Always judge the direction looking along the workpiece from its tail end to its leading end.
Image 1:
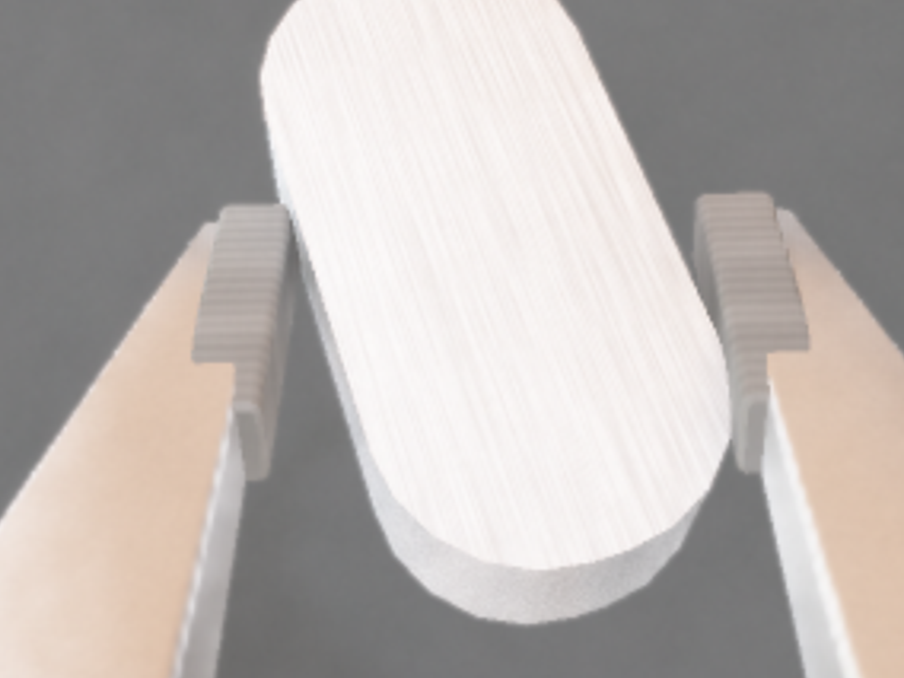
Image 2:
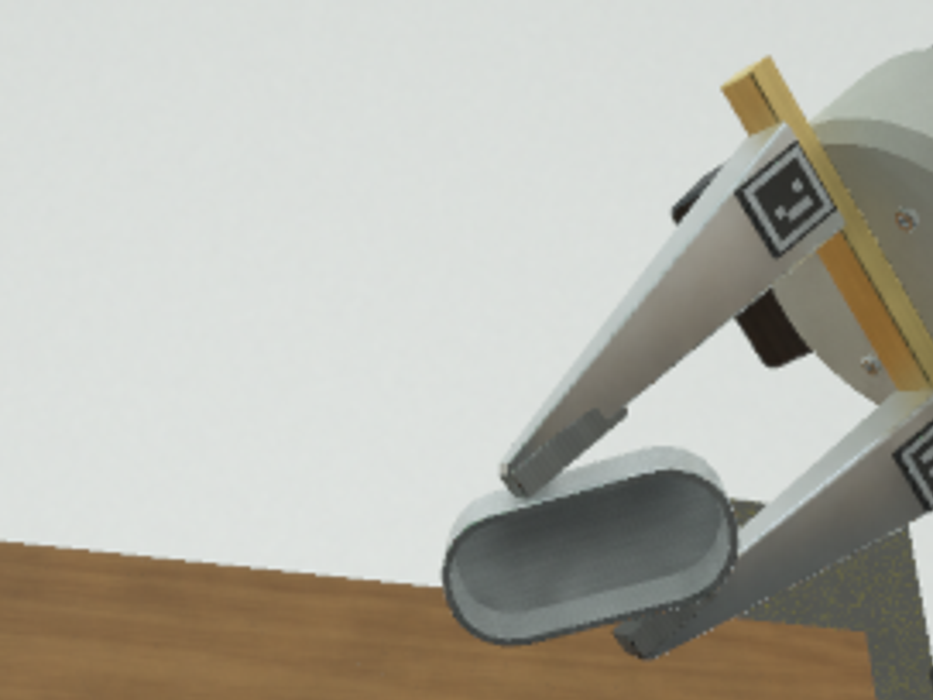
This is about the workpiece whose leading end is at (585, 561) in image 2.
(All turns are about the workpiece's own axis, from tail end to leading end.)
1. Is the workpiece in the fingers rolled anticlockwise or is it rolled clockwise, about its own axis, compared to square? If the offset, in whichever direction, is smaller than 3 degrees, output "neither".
Anticlockwise
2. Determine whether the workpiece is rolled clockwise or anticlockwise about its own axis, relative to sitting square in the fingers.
Anticlockwise
